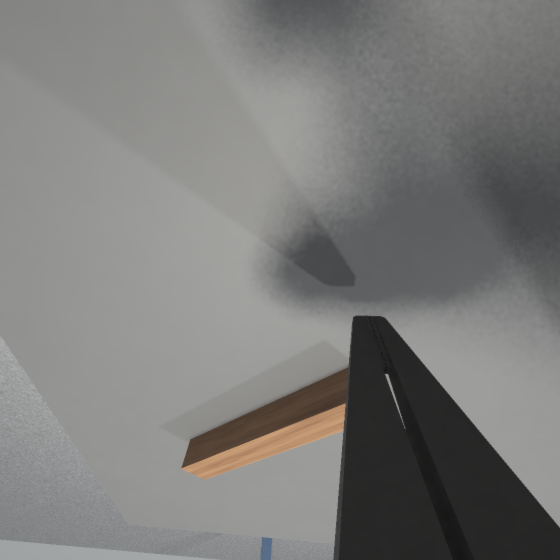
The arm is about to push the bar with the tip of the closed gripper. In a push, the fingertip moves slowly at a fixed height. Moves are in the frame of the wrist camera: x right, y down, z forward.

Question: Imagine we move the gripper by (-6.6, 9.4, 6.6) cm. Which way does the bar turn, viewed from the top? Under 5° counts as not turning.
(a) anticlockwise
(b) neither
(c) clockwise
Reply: b

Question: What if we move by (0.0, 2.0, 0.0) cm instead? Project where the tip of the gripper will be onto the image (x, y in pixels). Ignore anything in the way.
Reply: (367, 359)

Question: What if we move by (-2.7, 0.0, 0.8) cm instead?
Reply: (310, 316)
